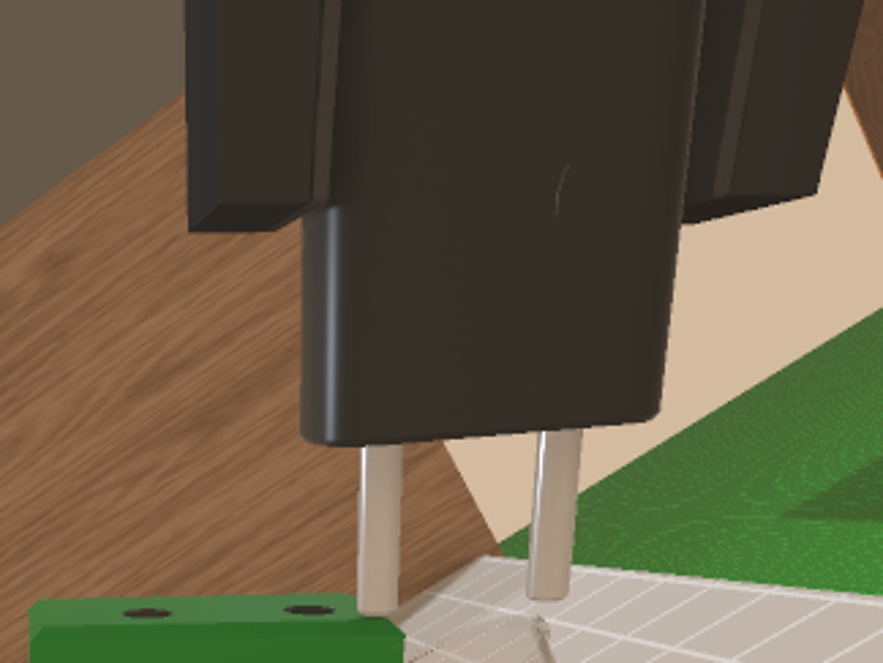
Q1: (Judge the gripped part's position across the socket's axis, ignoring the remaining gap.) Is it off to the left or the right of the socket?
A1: right

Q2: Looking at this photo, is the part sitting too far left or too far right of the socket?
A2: It's sitting too far right.

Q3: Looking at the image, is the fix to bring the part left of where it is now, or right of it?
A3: The fix is to bring it left.

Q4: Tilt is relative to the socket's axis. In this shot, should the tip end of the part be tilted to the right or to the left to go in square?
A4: It should be tilted to the left.
